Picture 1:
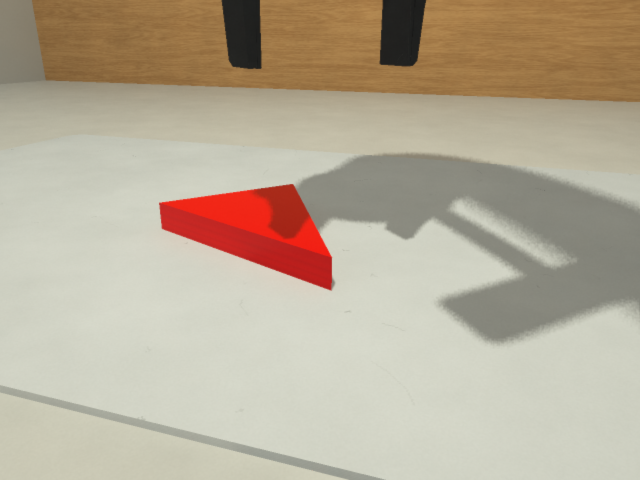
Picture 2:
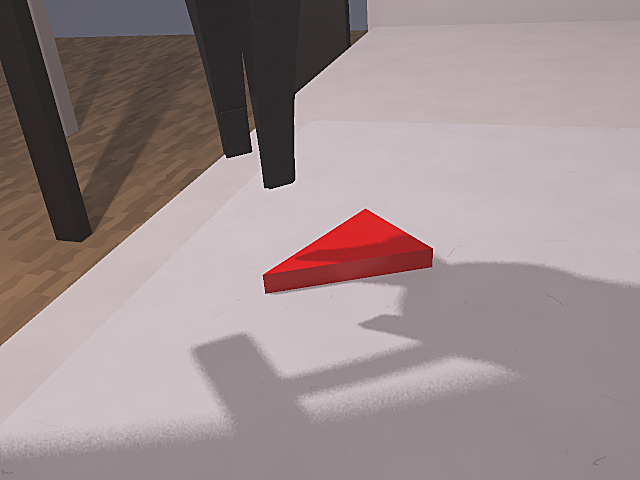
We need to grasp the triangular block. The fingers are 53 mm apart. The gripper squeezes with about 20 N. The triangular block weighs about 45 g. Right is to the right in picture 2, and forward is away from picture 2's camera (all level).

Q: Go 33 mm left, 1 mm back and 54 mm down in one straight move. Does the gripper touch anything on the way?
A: No.
